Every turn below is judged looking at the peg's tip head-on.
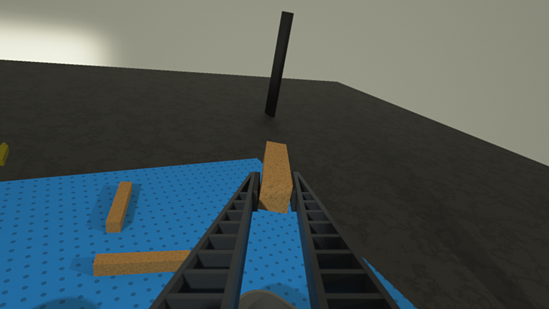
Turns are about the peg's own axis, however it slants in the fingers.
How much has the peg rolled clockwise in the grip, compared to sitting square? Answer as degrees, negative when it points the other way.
-10
